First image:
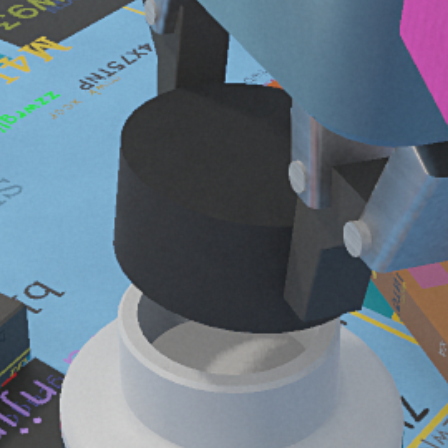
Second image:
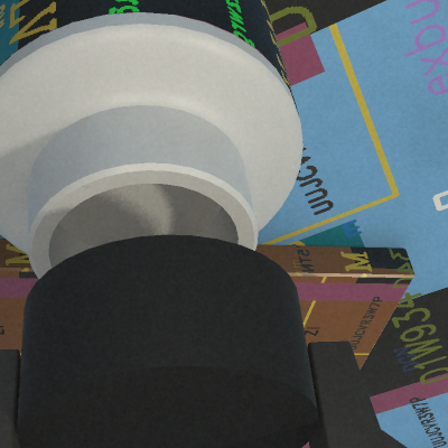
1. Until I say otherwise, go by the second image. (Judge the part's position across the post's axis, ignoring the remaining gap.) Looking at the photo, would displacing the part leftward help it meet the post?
Yes

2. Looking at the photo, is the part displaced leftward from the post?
No

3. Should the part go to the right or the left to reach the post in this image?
The left

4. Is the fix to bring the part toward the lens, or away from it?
Toward the lens, 3.6 mm.

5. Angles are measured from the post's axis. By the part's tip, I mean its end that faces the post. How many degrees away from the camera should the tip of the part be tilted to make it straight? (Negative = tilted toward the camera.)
5.1°

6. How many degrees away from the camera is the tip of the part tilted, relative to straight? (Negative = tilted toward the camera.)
-5.1°

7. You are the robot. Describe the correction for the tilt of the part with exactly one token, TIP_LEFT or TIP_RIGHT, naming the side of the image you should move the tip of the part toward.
TIP_LEFT

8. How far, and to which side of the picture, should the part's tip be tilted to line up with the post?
2.7° to the left
